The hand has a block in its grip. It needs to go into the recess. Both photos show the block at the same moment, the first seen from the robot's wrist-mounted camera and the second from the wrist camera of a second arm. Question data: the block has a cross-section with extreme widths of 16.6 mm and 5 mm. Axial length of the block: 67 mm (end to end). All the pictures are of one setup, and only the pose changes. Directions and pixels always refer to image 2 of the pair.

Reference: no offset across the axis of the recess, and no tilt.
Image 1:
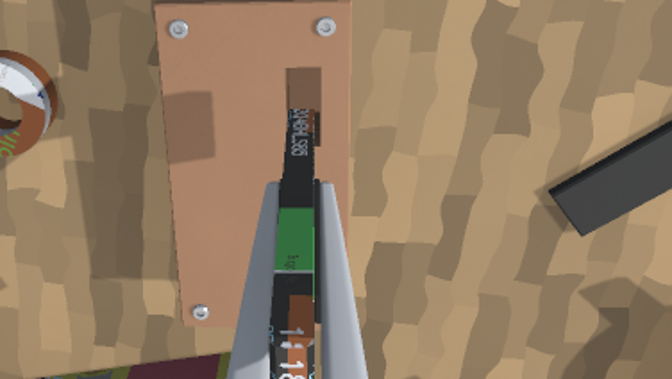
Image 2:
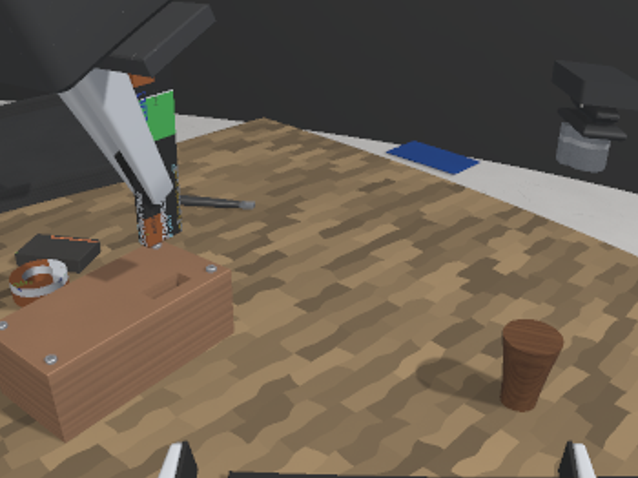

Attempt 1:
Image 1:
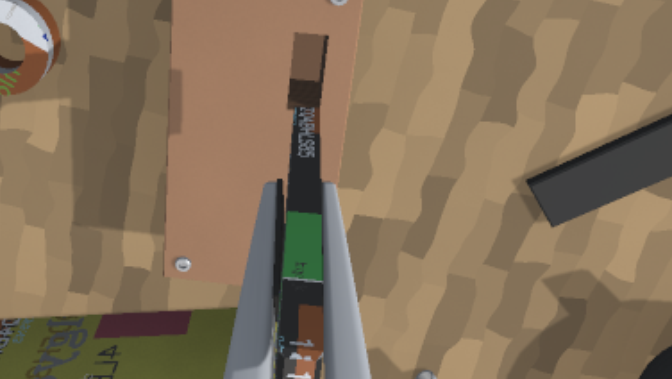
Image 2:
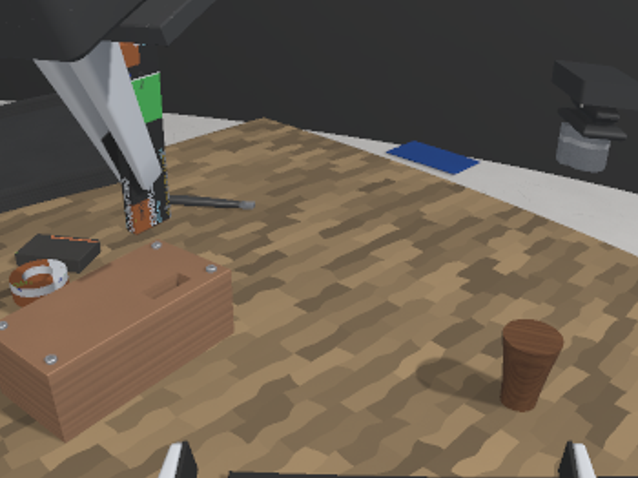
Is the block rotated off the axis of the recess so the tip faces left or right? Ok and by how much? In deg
Right, 0.6°
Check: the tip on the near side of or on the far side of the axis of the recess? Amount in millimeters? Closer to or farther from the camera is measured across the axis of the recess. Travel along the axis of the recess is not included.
Near side, 3 mm
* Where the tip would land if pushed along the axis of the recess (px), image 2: [156, 290]

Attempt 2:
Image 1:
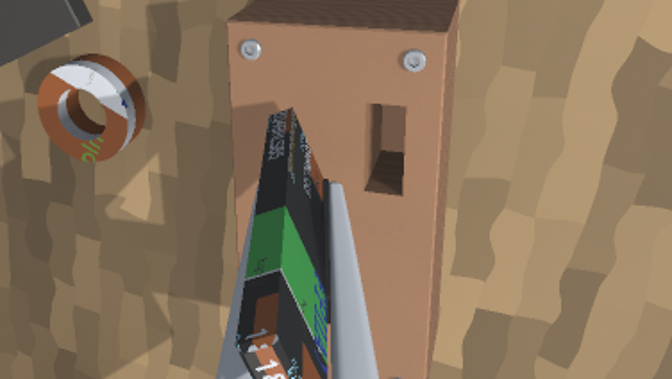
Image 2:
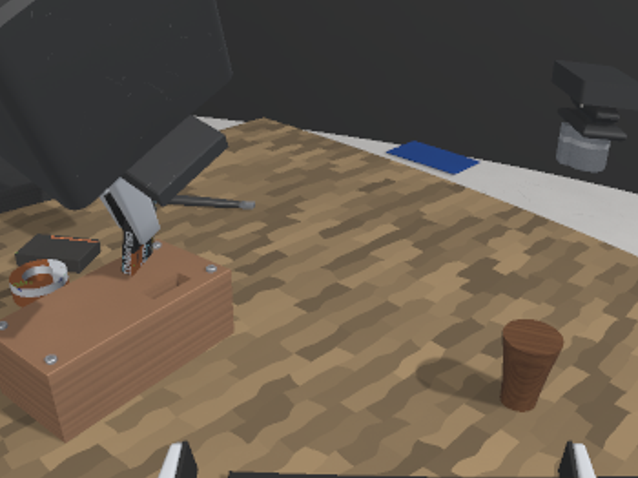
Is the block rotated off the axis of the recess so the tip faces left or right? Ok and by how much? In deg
Left, 8.1°
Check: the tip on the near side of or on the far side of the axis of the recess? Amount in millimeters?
Far side, 14 mm
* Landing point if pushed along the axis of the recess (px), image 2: [138, 271]

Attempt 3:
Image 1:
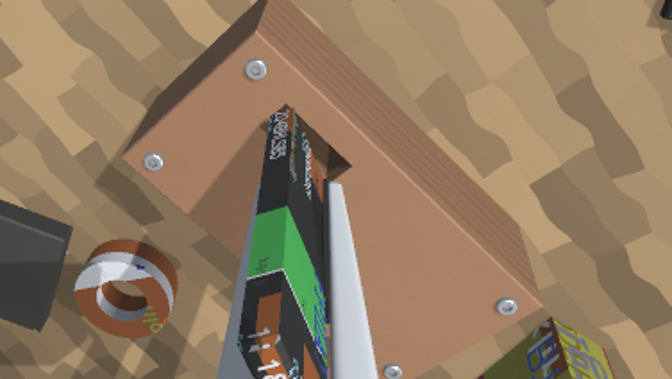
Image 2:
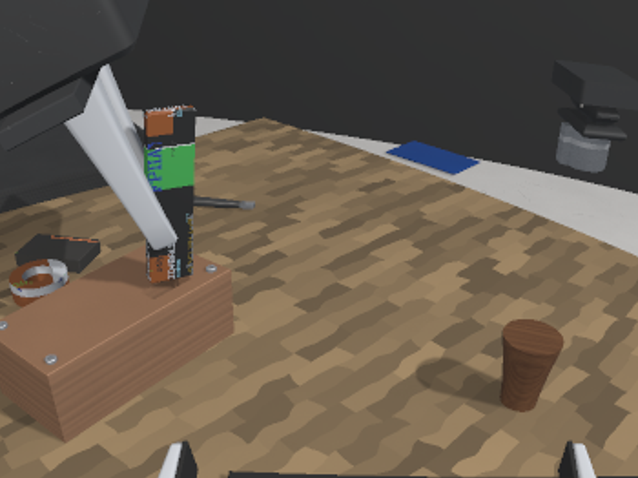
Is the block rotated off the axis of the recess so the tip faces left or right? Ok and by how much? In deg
Left, 3.9°
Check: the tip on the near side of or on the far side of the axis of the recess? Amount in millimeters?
Far side, 1 mm
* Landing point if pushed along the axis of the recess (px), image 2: [170, 283]

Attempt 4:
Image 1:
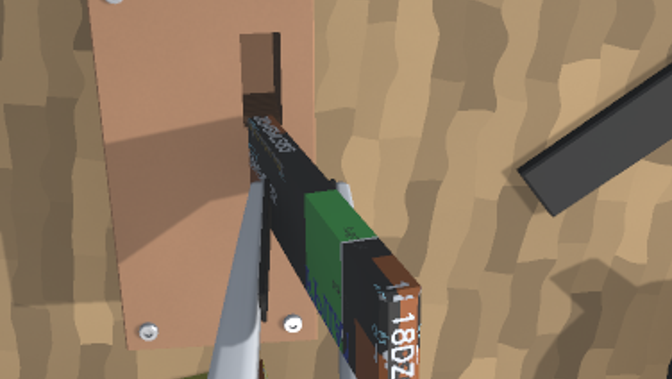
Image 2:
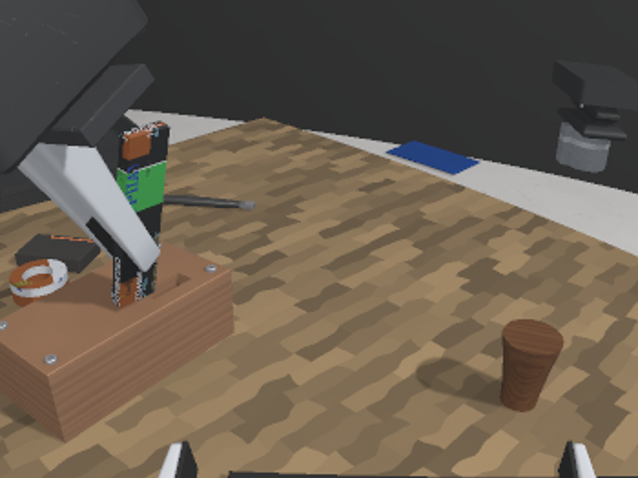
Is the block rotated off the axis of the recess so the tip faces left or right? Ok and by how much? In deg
Left, 8.6°
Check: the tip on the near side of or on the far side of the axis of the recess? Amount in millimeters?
Near side, 9 mm
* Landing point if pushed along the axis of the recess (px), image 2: [134, 301]
